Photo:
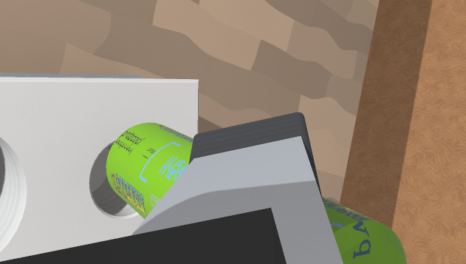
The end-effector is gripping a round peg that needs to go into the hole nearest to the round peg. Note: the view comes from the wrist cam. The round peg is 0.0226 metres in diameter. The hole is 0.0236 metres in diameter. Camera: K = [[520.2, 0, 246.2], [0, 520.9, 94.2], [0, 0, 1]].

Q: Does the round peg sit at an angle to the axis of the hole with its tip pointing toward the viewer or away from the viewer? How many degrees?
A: 8° away
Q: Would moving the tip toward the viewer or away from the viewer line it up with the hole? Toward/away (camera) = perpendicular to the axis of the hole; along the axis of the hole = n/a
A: Away
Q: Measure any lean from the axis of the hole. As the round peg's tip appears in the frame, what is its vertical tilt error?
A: Tip tilted up
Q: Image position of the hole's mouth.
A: (127, 177)
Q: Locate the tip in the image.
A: (144, 161)
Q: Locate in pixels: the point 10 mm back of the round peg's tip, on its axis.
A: (157, 170)
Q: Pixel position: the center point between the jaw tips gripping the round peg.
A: (270, 208)
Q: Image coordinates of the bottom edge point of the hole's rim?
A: (115, 216)
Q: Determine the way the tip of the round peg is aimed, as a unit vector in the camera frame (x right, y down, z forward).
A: [-0.52, -0.13, 0.84]
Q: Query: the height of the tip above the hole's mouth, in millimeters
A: 15.2
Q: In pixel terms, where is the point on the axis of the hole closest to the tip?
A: (154, 186)
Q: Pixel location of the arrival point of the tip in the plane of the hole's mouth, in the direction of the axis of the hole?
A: (117, 154)
